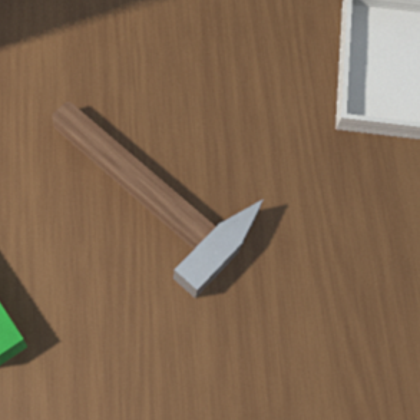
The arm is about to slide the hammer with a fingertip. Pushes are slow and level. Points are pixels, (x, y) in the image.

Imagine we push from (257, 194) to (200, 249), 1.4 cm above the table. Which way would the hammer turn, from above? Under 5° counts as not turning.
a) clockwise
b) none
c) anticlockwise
b
